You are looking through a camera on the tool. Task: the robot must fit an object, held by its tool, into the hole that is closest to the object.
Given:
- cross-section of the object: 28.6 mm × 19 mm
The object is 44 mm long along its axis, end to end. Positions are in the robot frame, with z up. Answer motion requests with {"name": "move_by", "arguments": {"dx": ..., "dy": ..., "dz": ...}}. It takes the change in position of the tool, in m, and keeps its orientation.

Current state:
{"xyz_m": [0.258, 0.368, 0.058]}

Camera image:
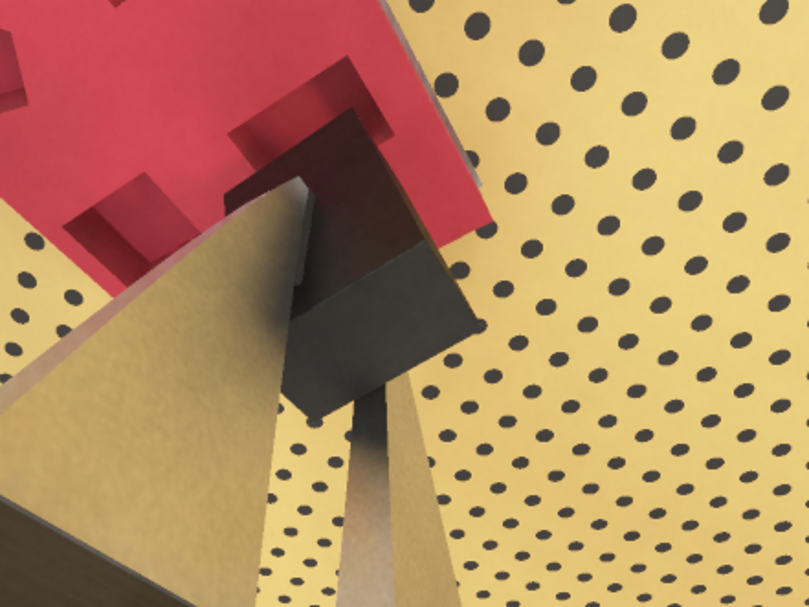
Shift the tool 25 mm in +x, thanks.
{"name": "move_by", "arguments": {"dx": 0.025, "dy": 0.000, "dz": 0.000}}
